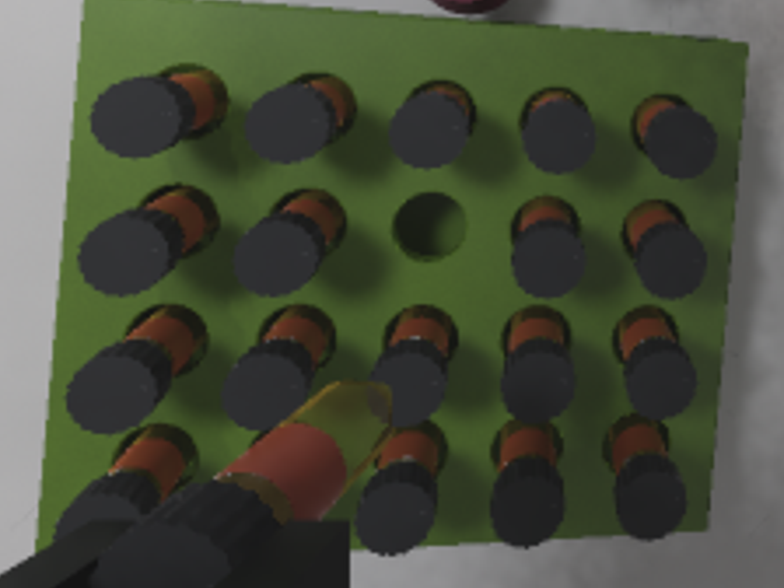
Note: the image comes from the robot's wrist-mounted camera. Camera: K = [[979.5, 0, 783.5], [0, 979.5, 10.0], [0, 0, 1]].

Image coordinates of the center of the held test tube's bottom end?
(381, 392)

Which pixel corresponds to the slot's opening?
(430, 227)

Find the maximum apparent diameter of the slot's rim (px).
74 px

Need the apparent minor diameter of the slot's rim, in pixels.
68 px

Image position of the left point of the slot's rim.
(392, 229)

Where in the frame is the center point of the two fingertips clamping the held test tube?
(228, 551)

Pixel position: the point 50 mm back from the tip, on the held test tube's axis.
(185, 578)

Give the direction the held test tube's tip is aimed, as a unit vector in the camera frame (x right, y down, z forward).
[0.00, 0.00, 1.00]

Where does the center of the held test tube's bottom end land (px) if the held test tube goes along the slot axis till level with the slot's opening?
(428, 256)

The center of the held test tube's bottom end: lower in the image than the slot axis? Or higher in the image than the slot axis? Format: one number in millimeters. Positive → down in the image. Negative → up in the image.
6.8

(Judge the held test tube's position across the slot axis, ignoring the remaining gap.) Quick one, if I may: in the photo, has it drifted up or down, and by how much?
Down, 6.8 mm

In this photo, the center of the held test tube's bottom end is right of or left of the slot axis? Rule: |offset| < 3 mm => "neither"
neither

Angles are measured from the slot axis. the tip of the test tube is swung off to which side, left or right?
right

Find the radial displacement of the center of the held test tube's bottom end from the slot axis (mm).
6.8 mm

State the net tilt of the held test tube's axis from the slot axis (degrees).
15°
